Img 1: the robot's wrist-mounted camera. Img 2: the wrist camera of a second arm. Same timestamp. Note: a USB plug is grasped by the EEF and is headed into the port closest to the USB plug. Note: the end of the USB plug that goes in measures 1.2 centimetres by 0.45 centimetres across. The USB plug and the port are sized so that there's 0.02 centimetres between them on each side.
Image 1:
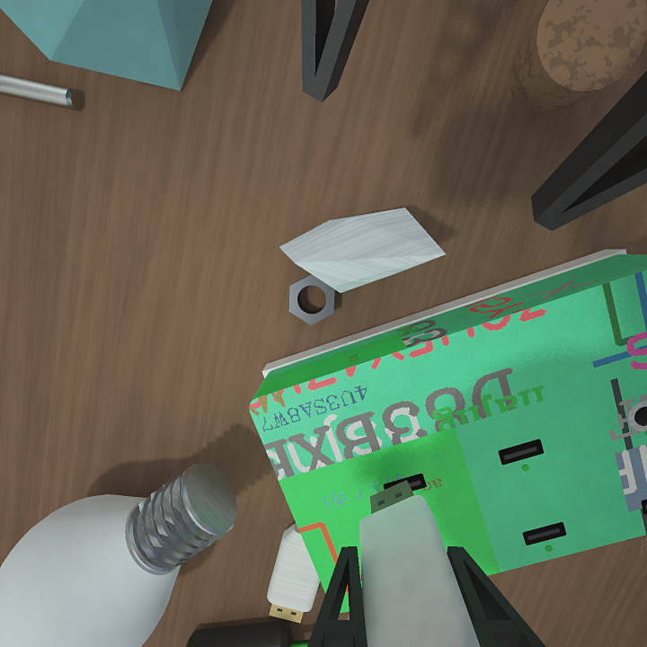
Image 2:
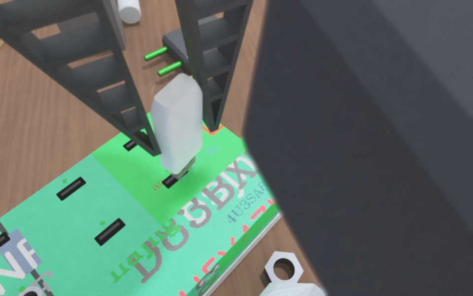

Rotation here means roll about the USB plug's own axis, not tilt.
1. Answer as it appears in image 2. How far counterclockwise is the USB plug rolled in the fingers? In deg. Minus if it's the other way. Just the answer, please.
27.6
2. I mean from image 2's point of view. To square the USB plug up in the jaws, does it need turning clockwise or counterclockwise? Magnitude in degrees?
clockwise, 27.6 deg
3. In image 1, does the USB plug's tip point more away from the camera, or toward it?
away
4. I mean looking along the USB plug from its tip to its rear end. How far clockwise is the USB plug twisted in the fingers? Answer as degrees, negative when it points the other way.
27.6
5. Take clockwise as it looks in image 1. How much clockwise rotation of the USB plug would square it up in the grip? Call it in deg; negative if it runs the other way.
27.6
